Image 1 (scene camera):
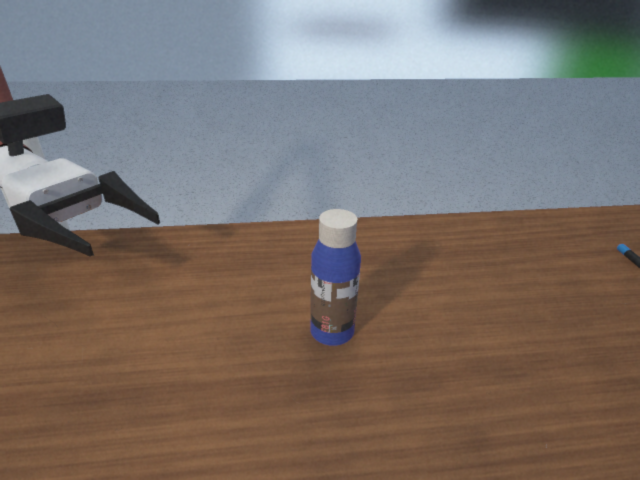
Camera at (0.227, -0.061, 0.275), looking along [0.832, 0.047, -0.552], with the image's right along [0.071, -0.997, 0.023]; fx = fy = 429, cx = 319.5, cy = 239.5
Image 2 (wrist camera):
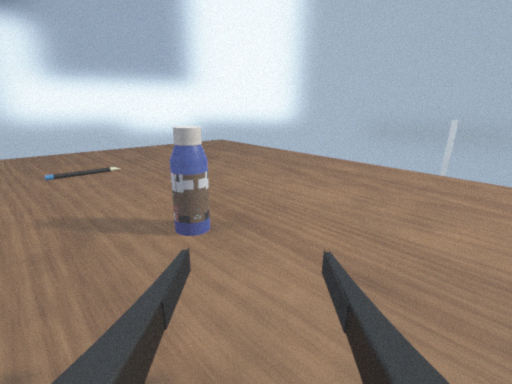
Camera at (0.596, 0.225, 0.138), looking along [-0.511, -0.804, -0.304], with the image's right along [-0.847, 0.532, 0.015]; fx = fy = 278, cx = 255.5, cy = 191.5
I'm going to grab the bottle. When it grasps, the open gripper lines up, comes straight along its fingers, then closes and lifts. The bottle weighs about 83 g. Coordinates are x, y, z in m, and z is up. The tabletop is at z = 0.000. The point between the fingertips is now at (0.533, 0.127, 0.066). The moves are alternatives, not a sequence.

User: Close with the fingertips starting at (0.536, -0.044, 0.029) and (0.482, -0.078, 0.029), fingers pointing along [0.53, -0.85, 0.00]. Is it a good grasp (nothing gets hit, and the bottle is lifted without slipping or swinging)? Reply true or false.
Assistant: true

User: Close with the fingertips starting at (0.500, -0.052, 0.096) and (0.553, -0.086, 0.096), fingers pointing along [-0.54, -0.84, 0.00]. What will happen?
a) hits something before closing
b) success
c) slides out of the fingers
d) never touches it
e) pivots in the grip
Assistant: a

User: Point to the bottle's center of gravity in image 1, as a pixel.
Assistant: (334, 284)

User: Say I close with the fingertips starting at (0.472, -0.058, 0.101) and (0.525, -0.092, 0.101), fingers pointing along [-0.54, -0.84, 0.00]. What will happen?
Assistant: It's held firmly, and lifts cleanly.

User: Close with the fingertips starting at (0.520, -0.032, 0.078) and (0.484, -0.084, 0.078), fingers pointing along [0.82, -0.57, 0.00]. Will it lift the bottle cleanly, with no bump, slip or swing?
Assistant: Yes

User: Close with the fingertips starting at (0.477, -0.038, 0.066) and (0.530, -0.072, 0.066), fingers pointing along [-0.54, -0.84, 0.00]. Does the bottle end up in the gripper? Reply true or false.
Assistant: true

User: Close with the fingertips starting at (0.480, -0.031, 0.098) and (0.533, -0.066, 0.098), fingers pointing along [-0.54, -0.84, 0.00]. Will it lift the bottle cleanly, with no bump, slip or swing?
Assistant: No

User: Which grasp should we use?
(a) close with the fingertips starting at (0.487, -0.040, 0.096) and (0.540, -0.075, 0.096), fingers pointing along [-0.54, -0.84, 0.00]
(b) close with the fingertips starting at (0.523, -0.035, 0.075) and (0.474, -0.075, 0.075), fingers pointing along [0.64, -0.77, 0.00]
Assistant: (b)
